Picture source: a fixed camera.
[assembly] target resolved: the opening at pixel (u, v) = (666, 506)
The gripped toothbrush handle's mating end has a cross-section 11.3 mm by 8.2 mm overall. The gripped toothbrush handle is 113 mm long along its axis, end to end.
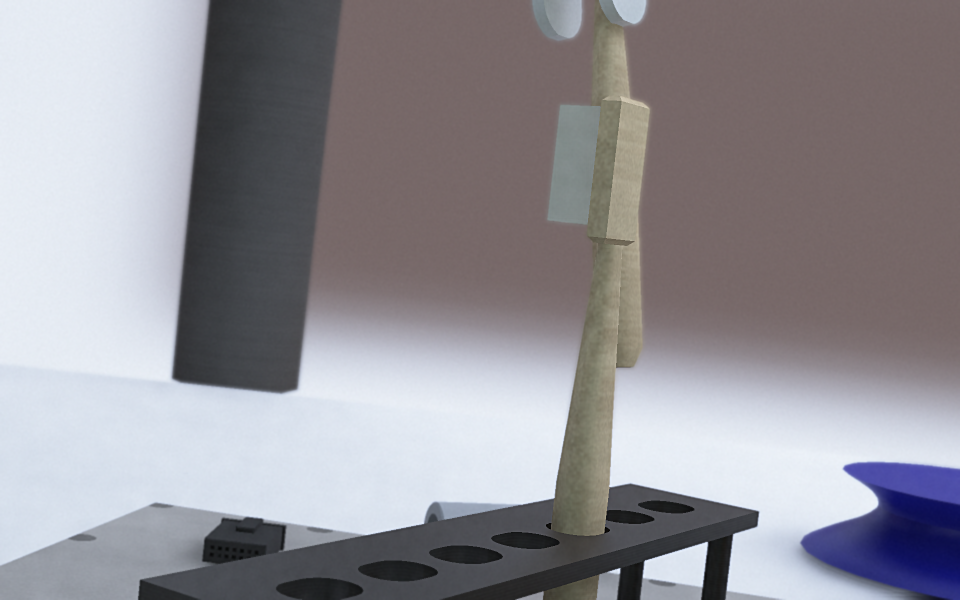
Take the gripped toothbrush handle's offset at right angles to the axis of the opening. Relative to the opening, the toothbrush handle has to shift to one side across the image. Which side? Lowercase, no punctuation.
right

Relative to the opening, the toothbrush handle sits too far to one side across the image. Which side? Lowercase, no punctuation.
left

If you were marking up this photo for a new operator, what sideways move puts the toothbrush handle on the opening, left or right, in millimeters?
Right, 12.6 mm

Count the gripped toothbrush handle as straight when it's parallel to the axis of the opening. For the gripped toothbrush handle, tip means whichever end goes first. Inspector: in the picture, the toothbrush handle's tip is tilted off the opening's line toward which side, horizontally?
Right

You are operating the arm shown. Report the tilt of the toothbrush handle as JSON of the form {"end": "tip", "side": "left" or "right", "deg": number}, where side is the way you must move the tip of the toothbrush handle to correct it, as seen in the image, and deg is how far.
{"end": "tip", "side": "left", "deg": 9}

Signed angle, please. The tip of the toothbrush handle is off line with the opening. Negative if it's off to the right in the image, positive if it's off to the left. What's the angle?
-9°

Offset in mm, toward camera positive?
-6.1 mm

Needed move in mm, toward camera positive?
6.1 mm

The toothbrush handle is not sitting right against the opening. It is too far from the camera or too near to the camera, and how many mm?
Too far from the camera, by 6.1 mm.

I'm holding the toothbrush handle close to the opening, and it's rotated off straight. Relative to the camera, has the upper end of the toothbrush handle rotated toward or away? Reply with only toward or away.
away

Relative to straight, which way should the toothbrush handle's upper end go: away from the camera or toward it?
Its upper end should go toward the camera.
